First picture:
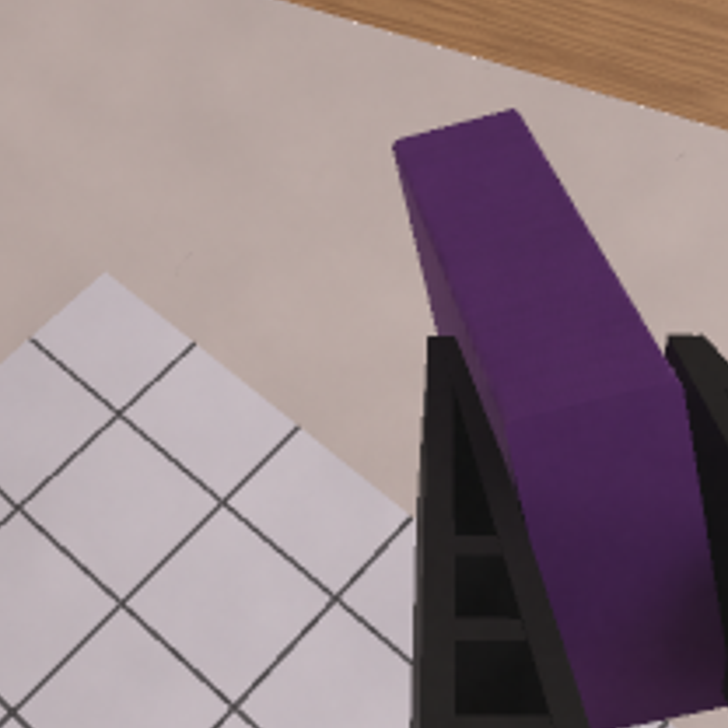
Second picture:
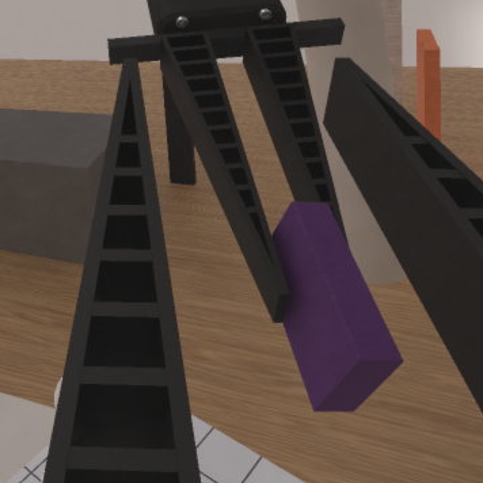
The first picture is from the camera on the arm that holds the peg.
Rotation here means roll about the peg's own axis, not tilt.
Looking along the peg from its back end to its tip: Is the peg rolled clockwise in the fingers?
No

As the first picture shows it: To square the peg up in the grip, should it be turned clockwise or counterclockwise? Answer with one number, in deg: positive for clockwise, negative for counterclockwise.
15

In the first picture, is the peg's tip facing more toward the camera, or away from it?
Away
